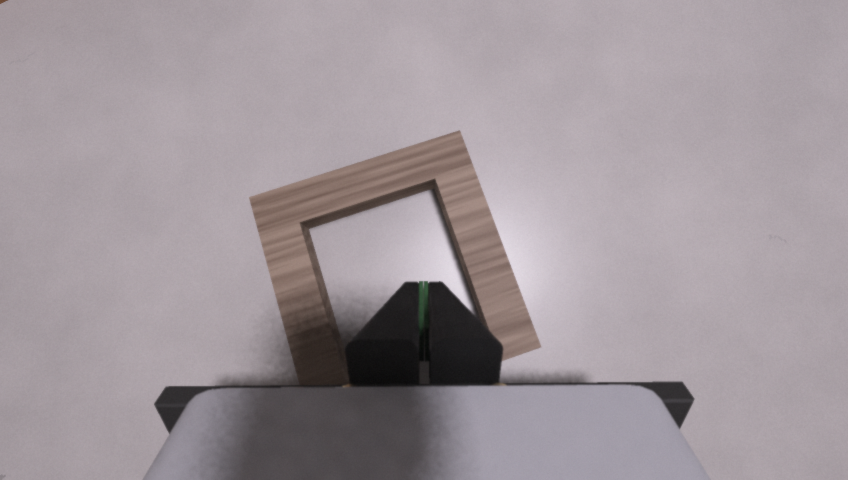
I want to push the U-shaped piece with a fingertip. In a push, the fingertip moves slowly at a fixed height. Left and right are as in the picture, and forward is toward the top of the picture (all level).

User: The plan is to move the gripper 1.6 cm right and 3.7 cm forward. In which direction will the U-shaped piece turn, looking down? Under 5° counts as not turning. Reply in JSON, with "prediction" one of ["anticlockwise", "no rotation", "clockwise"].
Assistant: {"prediction": "anticlockwise"}

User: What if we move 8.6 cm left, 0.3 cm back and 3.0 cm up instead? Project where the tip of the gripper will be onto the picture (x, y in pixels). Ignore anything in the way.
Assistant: (113, 302)
